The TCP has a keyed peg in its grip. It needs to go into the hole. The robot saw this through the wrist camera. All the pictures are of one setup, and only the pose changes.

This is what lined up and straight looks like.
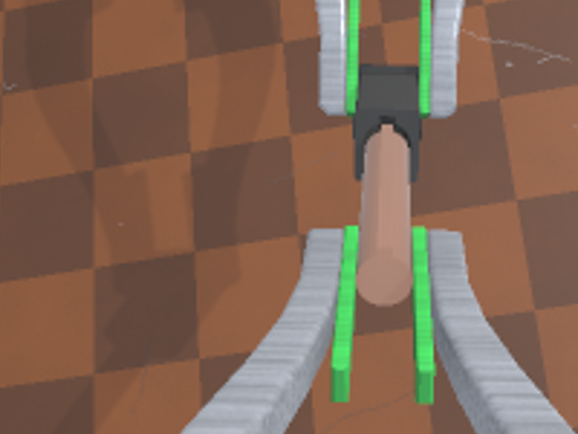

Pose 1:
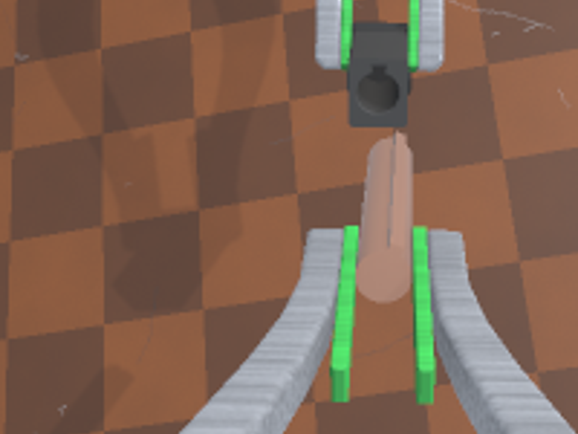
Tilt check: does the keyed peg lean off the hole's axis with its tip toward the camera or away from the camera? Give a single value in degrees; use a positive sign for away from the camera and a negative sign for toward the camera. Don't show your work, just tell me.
+2
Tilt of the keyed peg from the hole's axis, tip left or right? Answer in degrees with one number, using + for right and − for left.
+1
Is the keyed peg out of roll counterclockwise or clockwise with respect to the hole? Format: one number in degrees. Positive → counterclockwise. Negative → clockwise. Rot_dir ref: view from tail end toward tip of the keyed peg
-21
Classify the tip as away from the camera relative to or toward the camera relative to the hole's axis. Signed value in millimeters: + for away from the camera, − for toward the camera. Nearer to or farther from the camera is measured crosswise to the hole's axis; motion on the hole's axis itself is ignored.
+6.3
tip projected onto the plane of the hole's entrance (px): (390, 118)
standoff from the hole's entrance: 24.3 mm
